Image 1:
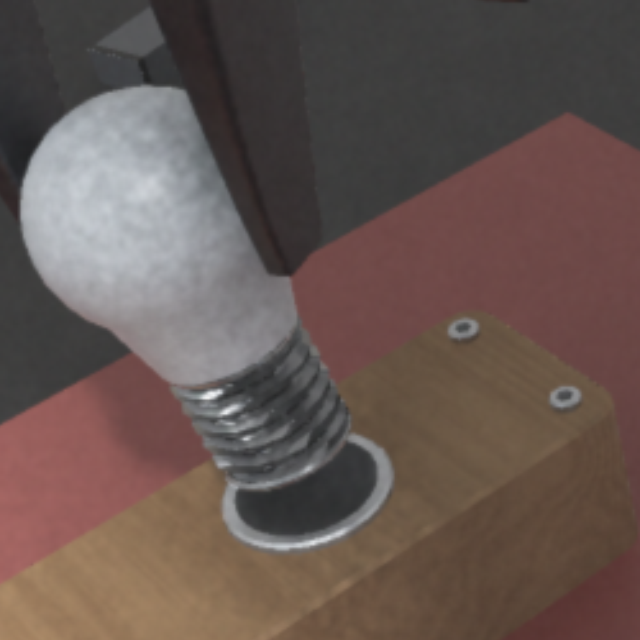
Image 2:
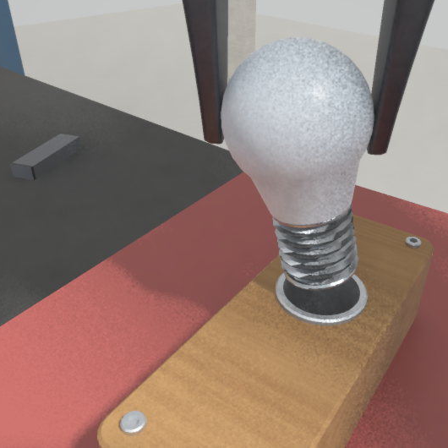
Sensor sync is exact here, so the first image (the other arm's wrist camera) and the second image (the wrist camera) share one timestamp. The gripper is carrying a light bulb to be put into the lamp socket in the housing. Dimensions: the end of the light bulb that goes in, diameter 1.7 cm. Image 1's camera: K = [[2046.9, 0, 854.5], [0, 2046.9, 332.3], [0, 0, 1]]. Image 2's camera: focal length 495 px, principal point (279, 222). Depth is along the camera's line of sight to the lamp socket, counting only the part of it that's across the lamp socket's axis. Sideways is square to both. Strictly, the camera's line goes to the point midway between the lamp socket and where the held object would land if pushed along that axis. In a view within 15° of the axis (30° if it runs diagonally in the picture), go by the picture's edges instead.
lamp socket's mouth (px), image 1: (306, 485)
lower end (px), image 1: (290, 449)
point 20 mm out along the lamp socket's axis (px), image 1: (265, 360)
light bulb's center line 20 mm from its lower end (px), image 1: (216, 318)
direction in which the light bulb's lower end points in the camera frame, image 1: [0.28, 0.79, 0.55]
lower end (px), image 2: (320, 267)
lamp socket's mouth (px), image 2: (321, 288)
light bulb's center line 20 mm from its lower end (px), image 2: (308, 188)
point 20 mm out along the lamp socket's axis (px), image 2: (330, 213)
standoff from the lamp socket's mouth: 5.7 mm
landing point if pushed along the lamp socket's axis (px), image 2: (318, 287)
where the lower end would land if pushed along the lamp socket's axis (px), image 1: (302, 483)
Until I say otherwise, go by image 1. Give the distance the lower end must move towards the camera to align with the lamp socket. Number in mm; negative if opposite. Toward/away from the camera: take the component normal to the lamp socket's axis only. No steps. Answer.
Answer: +0.7
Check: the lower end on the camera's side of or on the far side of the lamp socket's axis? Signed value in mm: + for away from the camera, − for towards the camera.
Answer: +0.7
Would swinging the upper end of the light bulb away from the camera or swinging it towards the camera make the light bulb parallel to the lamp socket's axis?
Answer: towards
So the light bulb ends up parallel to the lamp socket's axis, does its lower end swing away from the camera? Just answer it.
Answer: yes
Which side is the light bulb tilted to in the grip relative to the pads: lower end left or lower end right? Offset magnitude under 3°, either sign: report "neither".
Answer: right
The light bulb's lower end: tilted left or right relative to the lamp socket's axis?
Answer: right
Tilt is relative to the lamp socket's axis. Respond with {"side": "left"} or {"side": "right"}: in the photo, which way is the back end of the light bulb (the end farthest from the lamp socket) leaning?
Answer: {"side": "left"}
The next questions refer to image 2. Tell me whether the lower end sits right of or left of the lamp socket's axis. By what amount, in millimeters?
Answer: 0.8 mm left
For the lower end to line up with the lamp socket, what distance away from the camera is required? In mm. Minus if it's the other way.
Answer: -0.2
